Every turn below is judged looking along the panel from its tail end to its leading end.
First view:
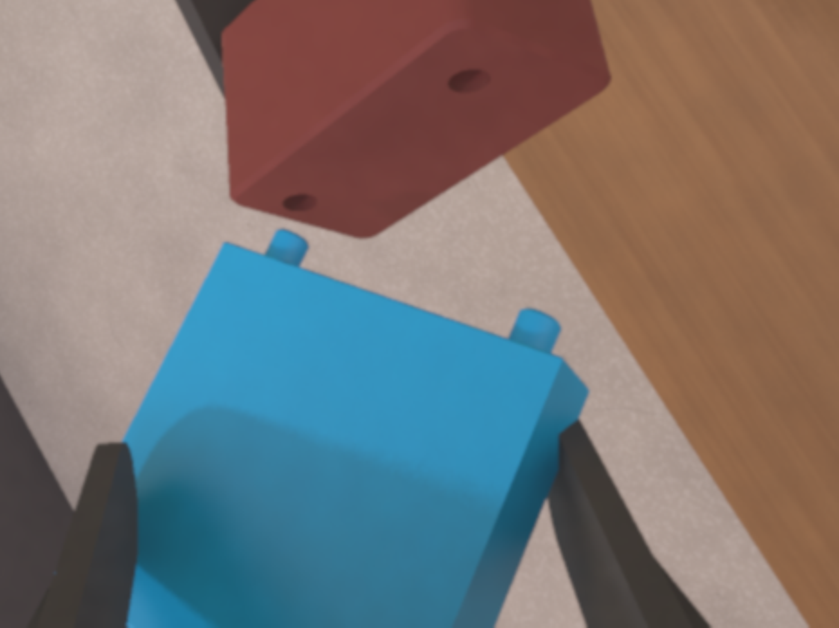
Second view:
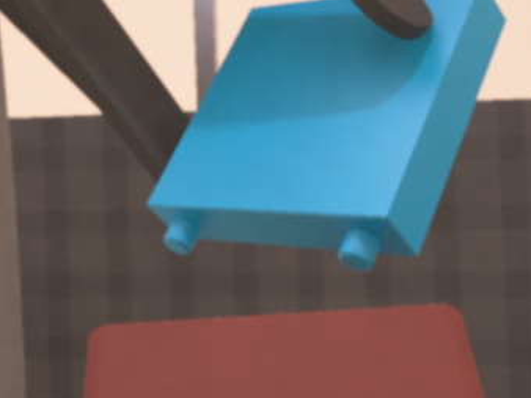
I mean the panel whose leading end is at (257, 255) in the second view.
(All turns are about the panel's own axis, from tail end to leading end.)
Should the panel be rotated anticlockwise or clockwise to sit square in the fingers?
Clockwise

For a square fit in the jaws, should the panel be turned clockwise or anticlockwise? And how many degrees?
Clockwise, 28°
